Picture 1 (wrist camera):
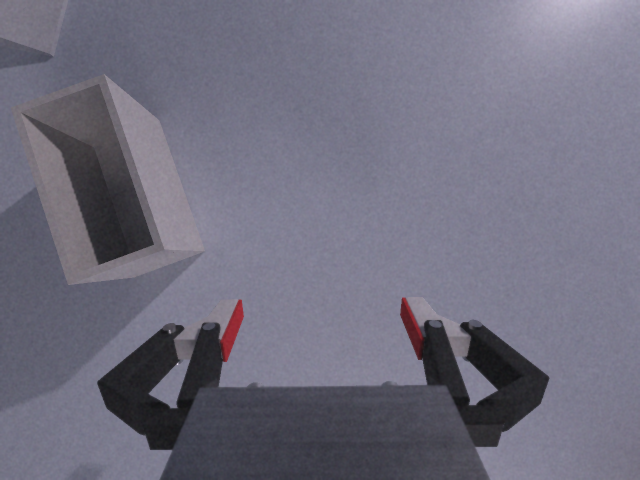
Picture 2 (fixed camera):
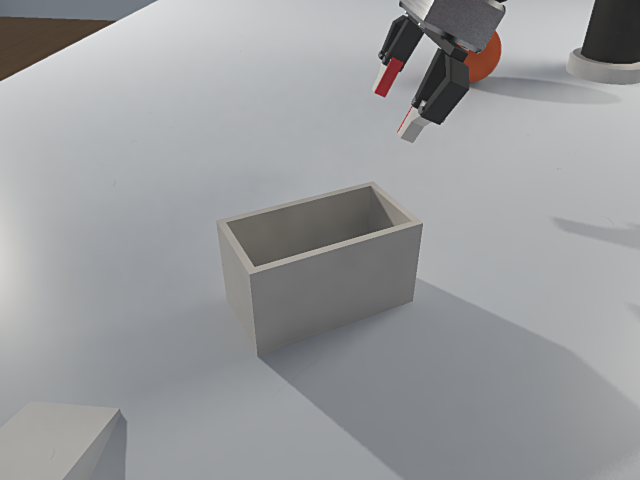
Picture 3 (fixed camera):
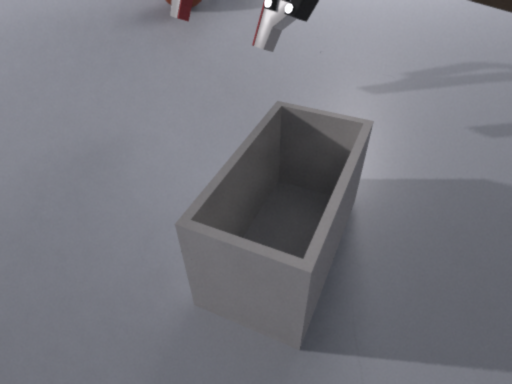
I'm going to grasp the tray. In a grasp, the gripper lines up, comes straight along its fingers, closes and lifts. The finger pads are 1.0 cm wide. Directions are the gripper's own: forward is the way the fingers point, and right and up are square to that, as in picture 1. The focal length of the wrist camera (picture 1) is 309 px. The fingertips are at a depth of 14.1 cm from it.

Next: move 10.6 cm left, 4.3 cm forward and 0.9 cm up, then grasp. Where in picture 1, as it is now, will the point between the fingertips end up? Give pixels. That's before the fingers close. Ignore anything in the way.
(136, 253)

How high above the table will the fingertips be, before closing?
2.8 cm

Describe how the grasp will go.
It's held firmly, and lifts cleanly.

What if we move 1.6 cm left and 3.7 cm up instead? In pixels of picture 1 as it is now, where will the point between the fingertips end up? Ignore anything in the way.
(281, 231)

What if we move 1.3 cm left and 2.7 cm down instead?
(296, 354)
